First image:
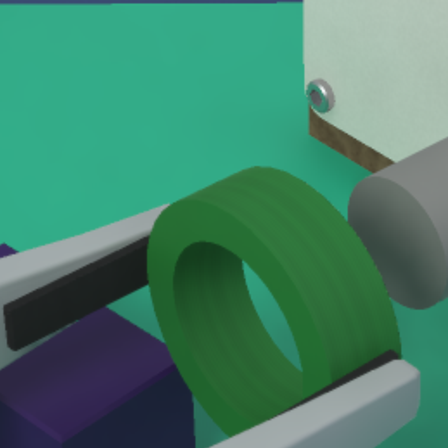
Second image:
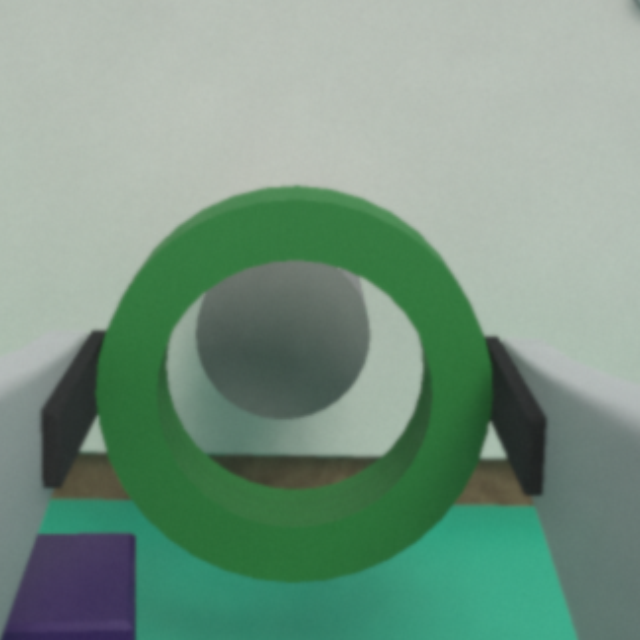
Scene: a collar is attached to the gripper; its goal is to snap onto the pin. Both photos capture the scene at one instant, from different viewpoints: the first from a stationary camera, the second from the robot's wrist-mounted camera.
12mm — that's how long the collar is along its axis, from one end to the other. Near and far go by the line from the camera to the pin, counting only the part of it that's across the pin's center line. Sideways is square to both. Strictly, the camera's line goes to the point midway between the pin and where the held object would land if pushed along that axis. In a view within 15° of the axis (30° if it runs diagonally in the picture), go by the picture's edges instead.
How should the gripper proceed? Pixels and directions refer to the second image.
It's lined up and straight, so guide it straight on.
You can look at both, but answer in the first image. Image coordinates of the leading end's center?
(305, 298)
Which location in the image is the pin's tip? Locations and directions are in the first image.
(396, 243)
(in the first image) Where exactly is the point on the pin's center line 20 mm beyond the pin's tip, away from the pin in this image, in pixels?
(286, 302)
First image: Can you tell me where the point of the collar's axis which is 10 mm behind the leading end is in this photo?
(246, 329)
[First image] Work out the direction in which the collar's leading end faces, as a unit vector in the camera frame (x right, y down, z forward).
[0.74, -0.35, 0.58]
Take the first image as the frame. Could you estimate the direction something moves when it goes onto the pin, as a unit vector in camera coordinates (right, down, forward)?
[0.74, -0.35, 0.57]
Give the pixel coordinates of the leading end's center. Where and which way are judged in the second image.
(294, 368)
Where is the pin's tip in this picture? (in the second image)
(283, 335)
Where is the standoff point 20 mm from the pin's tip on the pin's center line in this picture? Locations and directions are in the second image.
(280, 377)
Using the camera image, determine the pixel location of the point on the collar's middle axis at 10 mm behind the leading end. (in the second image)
(294, 391)
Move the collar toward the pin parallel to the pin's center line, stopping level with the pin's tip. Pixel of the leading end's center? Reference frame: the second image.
(295, 331)
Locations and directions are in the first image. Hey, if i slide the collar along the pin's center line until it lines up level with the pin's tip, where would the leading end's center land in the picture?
(403, 245)
